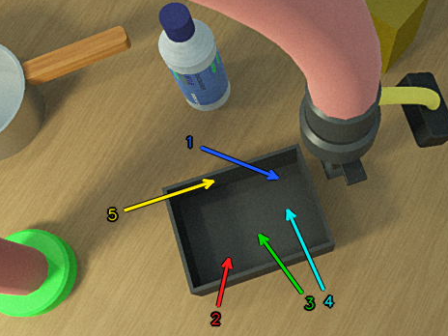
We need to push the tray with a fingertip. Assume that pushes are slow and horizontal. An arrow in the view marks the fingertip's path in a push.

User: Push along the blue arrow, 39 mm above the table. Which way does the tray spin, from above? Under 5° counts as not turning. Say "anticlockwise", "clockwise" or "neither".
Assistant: clockwise

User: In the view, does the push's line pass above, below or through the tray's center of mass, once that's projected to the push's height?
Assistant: Above it

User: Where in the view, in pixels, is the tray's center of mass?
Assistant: (250, 221)

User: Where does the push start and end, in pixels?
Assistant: From (201, 147) to (276, 177)
